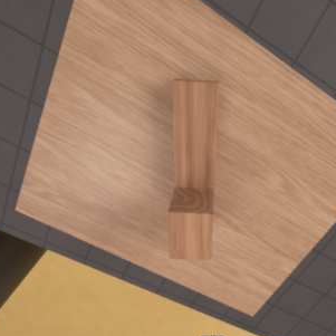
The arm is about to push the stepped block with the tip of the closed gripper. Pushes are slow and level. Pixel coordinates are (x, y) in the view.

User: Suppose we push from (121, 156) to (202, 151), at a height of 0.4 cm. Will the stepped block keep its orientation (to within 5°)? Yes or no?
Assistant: No
